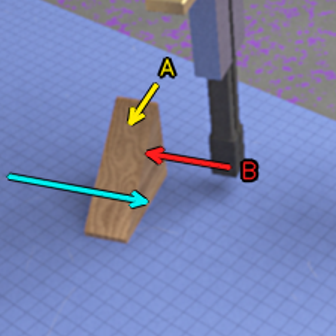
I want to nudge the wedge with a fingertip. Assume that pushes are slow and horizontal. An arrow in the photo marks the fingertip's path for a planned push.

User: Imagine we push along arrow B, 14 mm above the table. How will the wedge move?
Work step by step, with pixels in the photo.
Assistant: The push goes from (228, 167) to (148, 153).
In the photo, it goes mostly left.
The center of mass is at (130, 169).
The push's line passes above the center of mass.
Pushing left, above the center of mass, turns it counterclockwise.
Answer: It slides, and turns counterclockwise by about 25° (seen from above).
